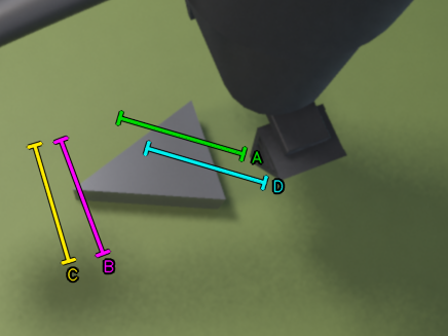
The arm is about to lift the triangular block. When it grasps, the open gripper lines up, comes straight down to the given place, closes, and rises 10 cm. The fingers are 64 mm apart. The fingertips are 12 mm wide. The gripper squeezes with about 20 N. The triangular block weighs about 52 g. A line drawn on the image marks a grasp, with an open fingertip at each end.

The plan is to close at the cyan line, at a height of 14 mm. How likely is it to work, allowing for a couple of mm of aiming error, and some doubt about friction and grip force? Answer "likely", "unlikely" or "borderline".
unlikely
